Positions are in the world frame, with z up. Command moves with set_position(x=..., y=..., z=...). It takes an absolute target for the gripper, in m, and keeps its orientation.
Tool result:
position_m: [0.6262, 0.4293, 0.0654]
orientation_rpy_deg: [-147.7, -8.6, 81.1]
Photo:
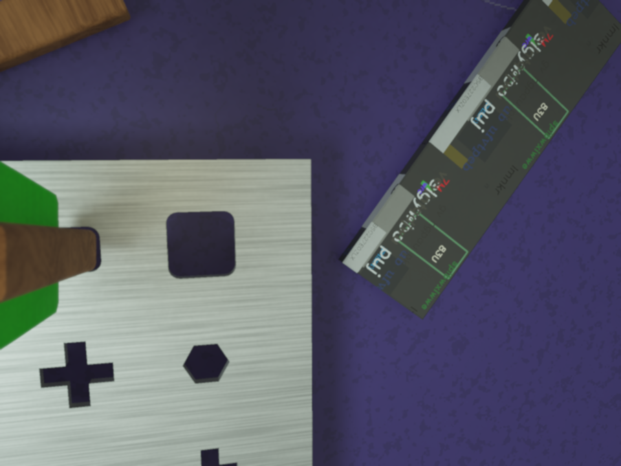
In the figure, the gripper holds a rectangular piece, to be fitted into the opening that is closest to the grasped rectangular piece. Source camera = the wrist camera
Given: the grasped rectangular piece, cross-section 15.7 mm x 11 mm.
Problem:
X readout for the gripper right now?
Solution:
0.6262
